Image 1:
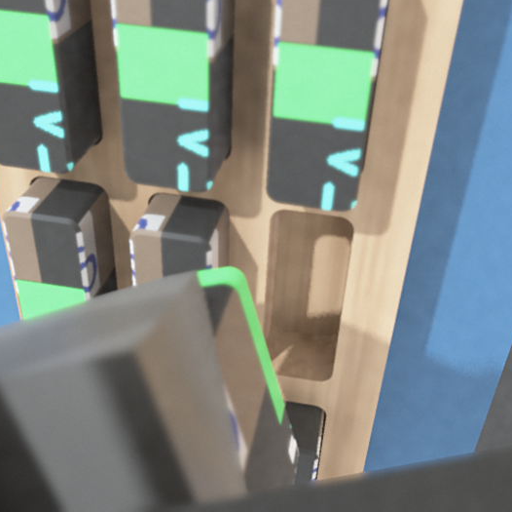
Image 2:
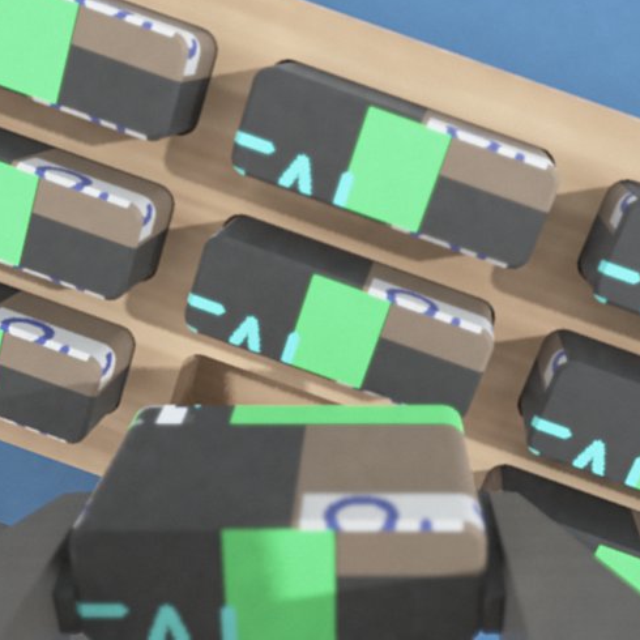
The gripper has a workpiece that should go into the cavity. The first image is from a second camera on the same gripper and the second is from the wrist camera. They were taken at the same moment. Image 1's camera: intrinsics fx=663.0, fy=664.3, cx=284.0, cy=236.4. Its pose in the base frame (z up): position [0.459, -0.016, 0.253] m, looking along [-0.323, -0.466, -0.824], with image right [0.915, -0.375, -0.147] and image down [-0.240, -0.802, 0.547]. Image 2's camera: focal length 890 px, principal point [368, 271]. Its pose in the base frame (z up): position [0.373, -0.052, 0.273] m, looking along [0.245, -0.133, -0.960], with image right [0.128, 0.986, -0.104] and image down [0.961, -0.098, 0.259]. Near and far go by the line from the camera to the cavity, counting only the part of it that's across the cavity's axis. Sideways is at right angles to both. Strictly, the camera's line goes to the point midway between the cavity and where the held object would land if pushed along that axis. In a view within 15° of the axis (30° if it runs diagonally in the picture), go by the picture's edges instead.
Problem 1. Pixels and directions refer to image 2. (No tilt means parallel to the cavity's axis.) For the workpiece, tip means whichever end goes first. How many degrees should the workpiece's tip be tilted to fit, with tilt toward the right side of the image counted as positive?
6°

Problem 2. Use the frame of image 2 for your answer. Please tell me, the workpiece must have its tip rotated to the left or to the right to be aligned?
To the right.

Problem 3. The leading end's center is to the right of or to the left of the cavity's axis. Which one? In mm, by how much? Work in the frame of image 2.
Right, 0.5 mm

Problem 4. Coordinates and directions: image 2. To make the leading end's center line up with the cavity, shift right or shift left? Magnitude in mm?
Left, 0.5 mm

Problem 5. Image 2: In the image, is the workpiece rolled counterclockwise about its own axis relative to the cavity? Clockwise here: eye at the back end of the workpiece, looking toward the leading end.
Yes

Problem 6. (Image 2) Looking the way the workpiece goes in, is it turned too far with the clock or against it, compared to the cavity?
Against it

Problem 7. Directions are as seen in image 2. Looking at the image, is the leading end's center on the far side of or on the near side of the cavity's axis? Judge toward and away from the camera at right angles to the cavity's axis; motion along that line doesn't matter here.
Near side
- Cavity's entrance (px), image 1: [303, 302]
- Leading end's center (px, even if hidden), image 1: [233, 372]
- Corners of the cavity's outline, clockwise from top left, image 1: [270, 207], [356, 218], [331, 383], [259, 372]
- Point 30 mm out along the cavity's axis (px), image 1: [276, 442]
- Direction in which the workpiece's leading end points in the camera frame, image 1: [0.14, -0.45, 0.88]
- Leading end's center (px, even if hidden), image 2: [298, 454]
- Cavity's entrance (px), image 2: [300, 438]
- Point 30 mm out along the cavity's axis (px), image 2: [248, 567]
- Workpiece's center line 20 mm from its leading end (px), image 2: [282, 564]
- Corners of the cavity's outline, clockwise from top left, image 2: [186, 348], [446, 441], [412, 526], [160, 436]
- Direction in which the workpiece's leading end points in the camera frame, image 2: [0.00, -0.30, 0.96]
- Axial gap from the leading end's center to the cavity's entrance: 19.3 mm
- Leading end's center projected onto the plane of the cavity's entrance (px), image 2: [325, 388]
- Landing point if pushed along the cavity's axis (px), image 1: [257, 292]
